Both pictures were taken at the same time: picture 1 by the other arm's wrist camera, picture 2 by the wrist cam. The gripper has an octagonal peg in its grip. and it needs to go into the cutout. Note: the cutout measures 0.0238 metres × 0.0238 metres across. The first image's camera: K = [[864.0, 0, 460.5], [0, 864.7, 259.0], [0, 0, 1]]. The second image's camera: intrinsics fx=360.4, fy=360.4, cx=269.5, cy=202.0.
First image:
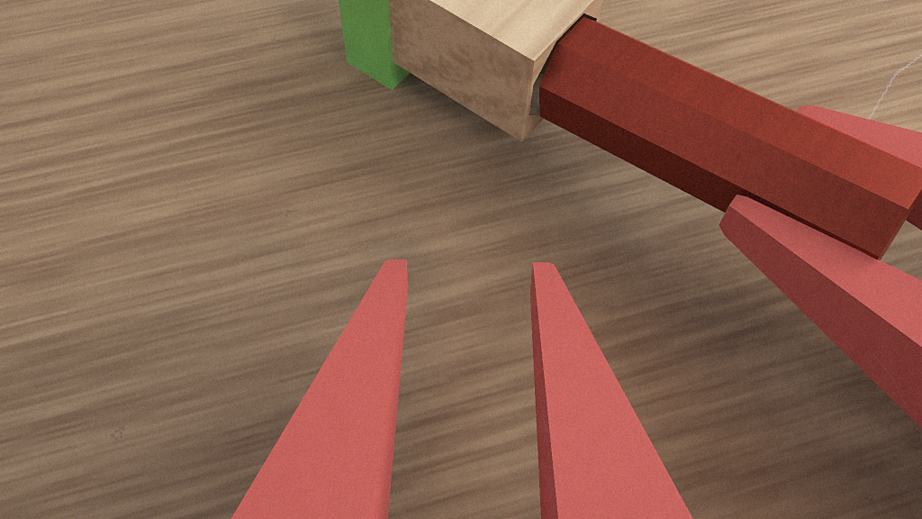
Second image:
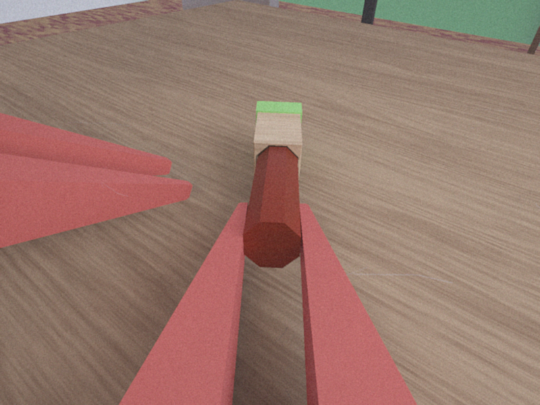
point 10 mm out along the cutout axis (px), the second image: (276, 173)
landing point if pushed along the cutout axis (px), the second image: (277, 163)
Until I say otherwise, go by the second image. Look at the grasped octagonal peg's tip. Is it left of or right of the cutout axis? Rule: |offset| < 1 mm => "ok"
ok
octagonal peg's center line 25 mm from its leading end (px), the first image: (671, 118)
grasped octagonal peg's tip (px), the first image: (570, 69)
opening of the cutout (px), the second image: (276, 163)
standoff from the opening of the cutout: 1.6 mm
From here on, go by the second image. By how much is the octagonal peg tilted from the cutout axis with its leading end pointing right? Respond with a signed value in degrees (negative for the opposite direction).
1
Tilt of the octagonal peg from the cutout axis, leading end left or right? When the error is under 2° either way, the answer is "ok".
ok
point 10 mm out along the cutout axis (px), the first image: (601, 89)
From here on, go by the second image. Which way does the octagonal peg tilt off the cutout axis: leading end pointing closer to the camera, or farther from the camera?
farther
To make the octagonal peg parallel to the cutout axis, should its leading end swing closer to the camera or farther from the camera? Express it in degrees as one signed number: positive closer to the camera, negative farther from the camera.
7
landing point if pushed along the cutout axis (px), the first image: (563, 66)
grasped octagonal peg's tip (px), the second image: (277, 165)
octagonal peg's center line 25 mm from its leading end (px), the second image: (275, 187)
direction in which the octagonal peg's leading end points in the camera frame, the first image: [-0.77, -0.49, 0.40]
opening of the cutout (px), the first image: (563, 66)
